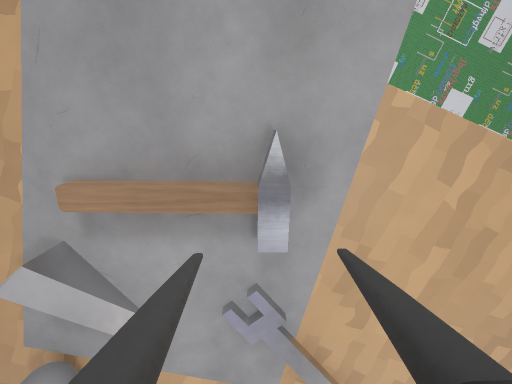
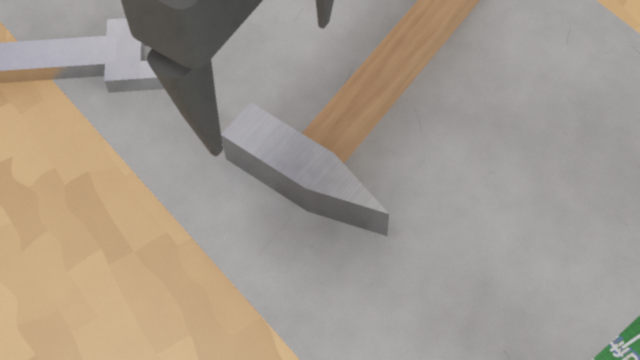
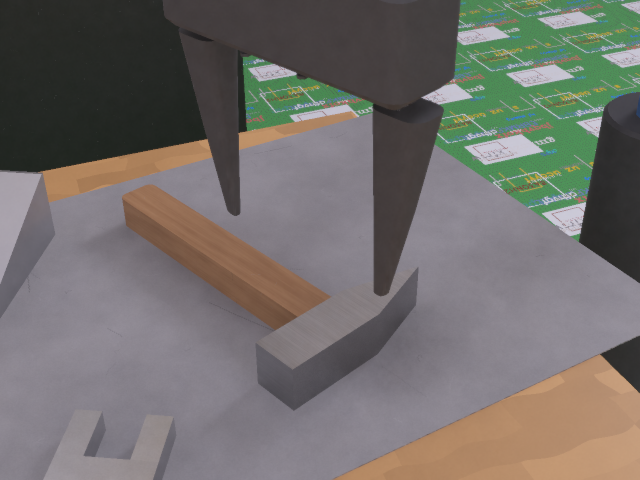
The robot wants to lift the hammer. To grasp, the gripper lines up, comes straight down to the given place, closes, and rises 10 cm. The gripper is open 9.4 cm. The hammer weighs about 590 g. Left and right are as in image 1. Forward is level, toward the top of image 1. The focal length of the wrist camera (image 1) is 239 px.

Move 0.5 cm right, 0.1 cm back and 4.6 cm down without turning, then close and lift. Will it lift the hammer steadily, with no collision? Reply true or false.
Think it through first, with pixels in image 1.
Open fingertips: (219, 229) and (325, 226)
Their height above the table: 3.0 cm
Way in: clear.
Between the pads: nothing. They close 0.2 cm short of it.
Answer: false

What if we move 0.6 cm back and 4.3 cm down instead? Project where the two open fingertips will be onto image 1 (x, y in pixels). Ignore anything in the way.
(213, 236) and (319, 232)

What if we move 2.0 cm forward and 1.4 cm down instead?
(205, 221) and (332, 217)
